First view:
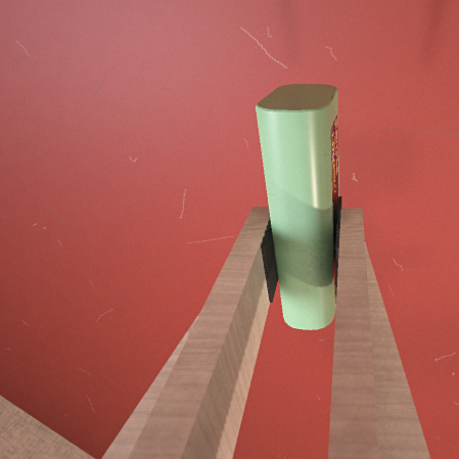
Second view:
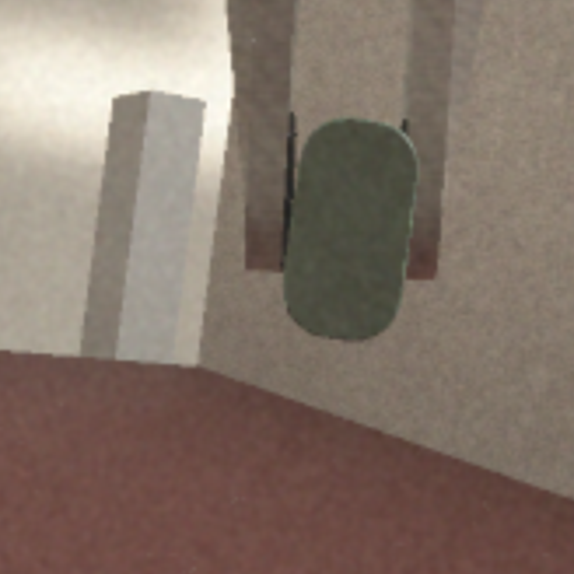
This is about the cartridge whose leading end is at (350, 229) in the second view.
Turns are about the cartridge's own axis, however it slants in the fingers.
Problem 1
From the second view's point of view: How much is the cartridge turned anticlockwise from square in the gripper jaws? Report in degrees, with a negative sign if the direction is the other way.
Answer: -4

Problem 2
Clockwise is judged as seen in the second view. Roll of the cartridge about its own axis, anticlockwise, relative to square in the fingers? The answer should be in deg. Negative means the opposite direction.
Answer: -4

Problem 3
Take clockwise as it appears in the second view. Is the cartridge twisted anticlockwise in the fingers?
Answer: No
